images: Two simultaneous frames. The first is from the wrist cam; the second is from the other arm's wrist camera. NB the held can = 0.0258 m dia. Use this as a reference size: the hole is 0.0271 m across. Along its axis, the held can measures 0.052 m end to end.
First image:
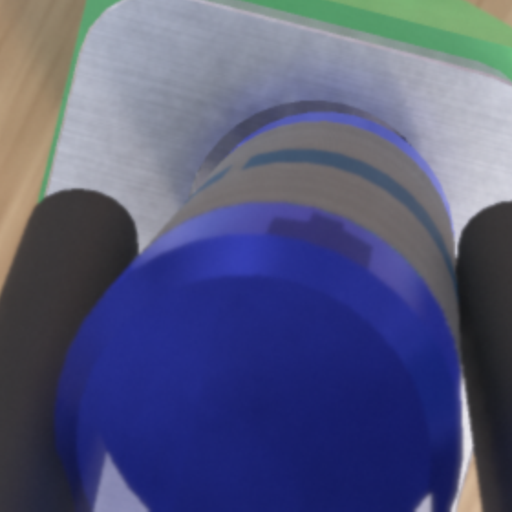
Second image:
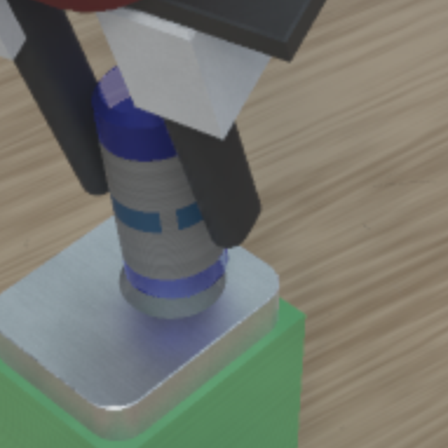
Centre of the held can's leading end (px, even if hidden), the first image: (326, 234)
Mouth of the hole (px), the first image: (313, 228)
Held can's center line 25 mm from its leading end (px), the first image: (300, 309)
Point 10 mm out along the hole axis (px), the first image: (313, 253)
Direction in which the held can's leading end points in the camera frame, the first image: [0.12, -0.08, 0.99]
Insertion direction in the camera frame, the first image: [0.02, -0.08, 1.00]
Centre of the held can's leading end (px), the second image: (177, 268)
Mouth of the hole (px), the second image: (172, 279)
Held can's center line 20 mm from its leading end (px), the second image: (167, 203)
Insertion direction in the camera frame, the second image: [0.04, 0.56, 0.83]
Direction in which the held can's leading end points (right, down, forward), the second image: [0.12, 0.59, 0.80]
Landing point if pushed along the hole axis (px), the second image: (178, 280)
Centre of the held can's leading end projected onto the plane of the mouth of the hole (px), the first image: (326, 224)
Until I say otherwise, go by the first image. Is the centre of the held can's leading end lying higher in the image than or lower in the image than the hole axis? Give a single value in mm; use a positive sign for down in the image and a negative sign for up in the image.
-0.4
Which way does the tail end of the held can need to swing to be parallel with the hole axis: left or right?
Right
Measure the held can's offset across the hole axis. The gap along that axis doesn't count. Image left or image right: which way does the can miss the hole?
Image right
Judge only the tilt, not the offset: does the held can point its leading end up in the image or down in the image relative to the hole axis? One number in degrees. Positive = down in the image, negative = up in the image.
0
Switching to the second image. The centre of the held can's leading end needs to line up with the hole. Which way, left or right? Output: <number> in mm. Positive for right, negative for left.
-1.4
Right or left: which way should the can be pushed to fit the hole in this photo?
It should be pushed to the left.
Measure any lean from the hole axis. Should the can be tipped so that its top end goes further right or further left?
right
